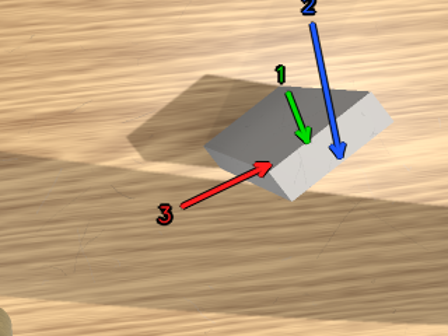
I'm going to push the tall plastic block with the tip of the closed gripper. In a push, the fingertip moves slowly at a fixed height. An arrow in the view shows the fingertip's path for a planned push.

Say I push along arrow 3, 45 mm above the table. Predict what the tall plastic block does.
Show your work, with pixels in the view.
The push goes from (182, 206) to (268, 165).
In the view, it goes mostly right.
The center of mass is at (285, 135). Projected to the push's height, it's at (290, 136).
The push's line passes below the center of mass.
Pushing right, below the center of mass, turns it counterclockwise.
Answer: It slides, and turns counterclockwise by about 20° (seen from above).
